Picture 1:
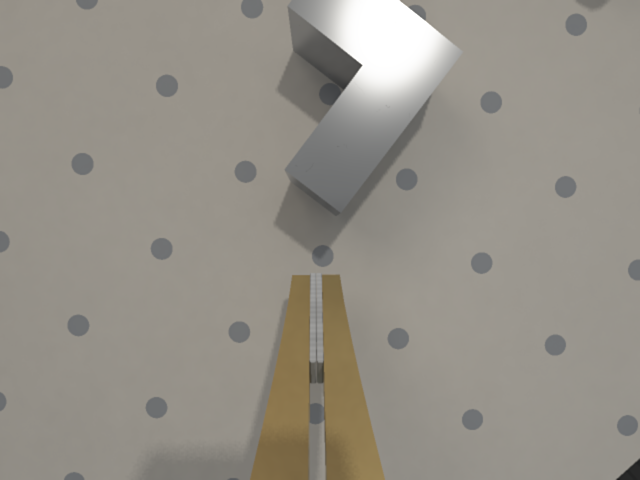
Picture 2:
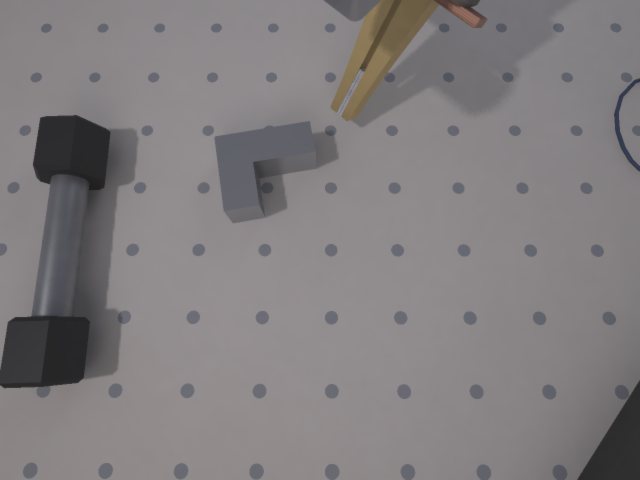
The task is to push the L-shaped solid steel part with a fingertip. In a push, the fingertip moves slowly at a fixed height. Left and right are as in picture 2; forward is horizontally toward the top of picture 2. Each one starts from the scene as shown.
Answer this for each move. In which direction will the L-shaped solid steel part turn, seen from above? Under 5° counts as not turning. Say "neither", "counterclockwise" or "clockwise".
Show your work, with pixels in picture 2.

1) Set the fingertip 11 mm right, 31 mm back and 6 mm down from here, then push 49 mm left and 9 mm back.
Center of mass: [259, 165]
Path: [356, 152] to [294, 163]
The line of the push goes through the center of mass.
That leaves almost no lever to turn it.
Answer: neither

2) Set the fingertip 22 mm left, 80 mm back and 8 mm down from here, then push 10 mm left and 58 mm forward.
Center of mass: [259, 165]
Path: [314, 213] to [301, 143]
Looking along the push, its line passes 35 mm right of the center of mass.
Pushing on the right turns it counterclockwise.
Answer: counterclockwise

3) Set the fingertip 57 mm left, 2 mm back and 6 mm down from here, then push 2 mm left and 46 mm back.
Center of mass: [259, 165]
Path: [271, 121] to [266, 174]
Looking along the push, its line passes 5 mm left of the center of mass.
Pushing on the left turns it clockwise.
Answer: clockwise
